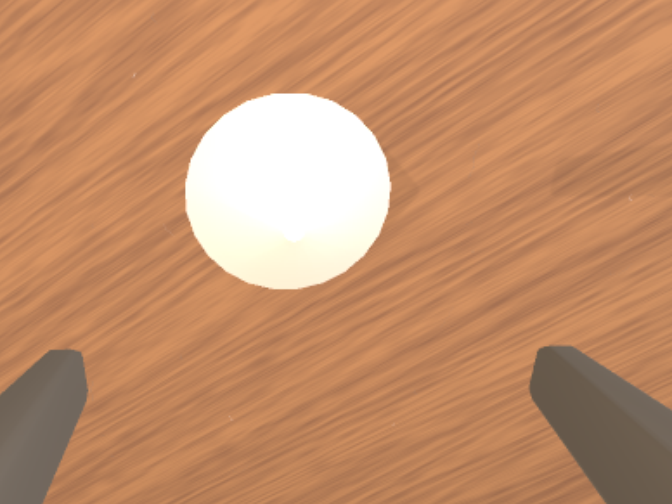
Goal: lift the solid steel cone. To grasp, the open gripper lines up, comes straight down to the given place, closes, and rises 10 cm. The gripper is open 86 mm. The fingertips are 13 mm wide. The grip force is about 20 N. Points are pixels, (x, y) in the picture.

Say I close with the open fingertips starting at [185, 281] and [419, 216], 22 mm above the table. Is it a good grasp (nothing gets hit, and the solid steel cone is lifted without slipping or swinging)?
No.
